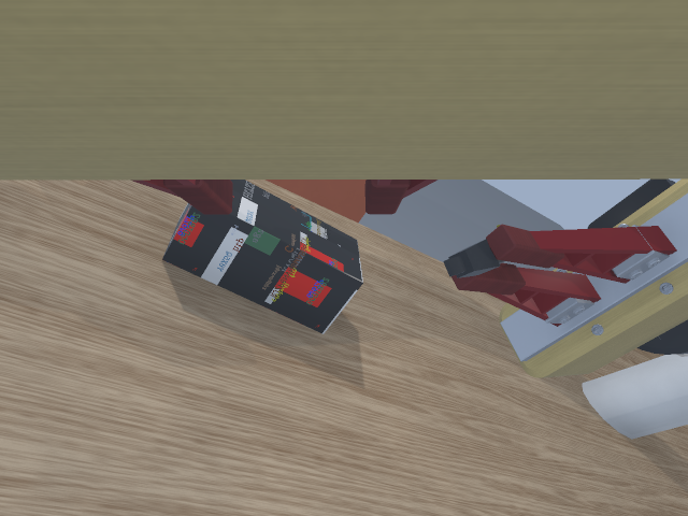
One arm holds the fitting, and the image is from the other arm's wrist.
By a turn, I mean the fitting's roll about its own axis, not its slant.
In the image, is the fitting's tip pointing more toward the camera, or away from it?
Toward

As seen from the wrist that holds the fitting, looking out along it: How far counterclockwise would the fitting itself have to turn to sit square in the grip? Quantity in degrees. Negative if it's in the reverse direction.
-14.1

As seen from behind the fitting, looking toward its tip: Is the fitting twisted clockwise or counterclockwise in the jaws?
Counterclockwise

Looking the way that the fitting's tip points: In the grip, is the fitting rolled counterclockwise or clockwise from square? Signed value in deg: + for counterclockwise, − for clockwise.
+14.1
